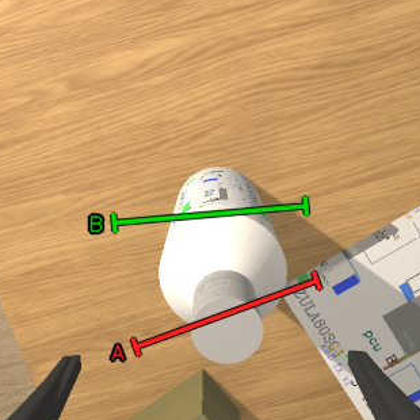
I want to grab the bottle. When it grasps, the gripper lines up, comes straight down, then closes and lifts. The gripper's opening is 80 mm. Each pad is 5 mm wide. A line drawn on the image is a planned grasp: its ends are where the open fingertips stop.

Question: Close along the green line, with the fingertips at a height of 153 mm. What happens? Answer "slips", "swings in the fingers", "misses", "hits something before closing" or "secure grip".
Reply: misses
